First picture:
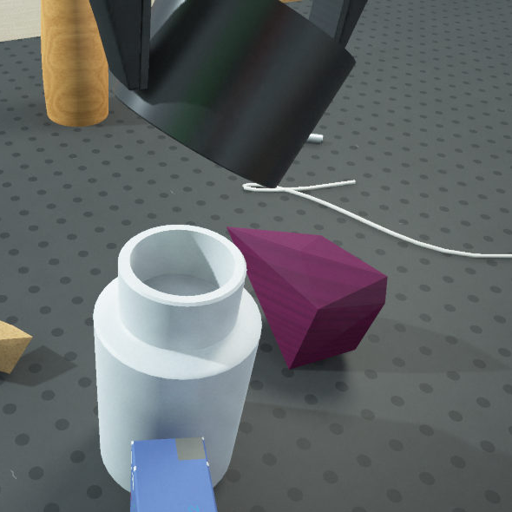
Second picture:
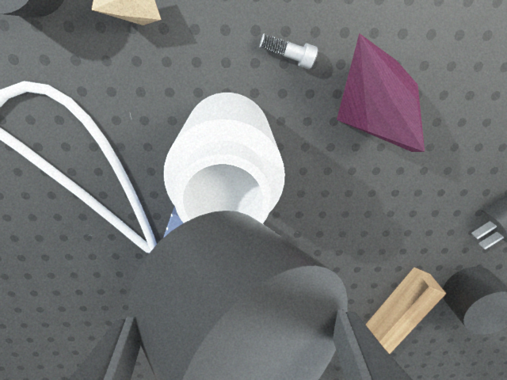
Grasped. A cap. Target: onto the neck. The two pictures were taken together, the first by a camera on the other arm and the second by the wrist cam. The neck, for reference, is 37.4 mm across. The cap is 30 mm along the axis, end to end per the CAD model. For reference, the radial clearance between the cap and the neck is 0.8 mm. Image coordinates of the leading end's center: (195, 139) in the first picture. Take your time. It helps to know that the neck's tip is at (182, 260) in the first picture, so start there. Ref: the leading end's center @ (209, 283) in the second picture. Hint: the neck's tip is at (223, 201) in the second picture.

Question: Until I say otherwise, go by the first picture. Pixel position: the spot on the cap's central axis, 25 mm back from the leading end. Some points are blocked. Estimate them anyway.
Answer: (254, 32)
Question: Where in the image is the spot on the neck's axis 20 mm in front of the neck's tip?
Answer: (187, 201)
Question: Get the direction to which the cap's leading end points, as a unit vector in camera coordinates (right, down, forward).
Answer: [-0.48, 0.78, 0.41]
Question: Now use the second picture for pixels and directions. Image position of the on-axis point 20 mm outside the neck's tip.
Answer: (221, 229)
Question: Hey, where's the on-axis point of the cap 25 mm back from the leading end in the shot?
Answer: (262, 344)
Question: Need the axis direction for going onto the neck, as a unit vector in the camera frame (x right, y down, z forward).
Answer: [-0.05, -0.43, 0.90]
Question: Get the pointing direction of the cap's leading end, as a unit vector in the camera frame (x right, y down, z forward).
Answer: [-0.57, -0.33, 0.75]
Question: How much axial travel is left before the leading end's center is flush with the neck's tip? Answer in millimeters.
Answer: 40.4 mm
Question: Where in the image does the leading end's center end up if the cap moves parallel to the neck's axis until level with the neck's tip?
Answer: (217, 213)
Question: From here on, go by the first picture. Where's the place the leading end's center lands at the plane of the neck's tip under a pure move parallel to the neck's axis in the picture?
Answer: (183, 273)
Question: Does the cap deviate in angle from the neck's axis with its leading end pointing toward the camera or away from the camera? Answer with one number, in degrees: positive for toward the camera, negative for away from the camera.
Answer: 20
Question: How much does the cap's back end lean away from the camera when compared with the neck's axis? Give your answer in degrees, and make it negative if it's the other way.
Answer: 20
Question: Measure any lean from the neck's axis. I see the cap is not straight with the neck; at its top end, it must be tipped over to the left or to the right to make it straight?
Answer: It must be tipped to the left.
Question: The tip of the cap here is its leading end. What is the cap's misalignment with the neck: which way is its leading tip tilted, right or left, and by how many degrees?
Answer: Left, 25 degrees
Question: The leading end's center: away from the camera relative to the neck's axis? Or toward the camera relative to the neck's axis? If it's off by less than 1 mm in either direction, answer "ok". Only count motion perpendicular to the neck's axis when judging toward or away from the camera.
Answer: Toward
